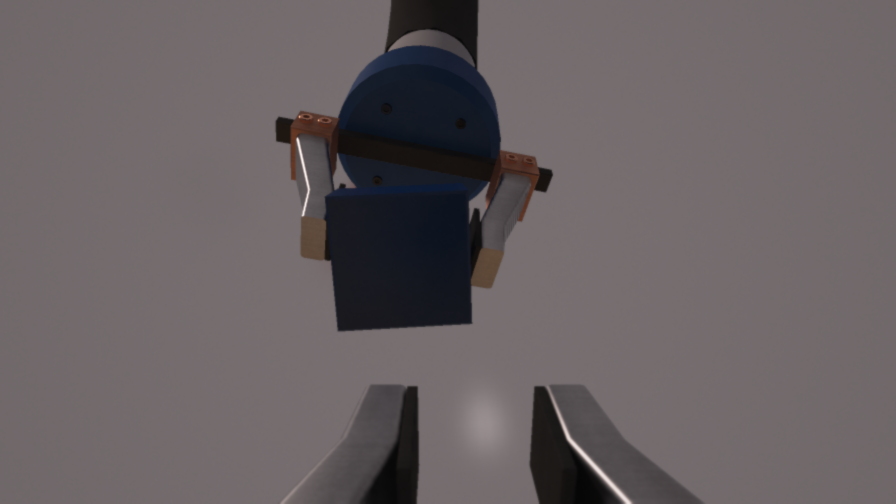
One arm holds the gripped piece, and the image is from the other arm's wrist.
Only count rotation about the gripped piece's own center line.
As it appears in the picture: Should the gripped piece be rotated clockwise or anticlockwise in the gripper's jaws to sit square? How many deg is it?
13° clockwise
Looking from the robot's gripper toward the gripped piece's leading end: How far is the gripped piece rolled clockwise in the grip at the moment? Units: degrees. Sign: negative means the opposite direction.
+13
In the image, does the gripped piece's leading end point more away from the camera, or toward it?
Toward
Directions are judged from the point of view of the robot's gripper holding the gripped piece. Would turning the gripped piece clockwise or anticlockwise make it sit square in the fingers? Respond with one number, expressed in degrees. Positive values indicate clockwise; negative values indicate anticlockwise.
-13
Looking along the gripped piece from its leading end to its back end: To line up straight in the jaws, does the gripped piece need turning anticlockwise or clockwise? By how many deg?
13° clockwise
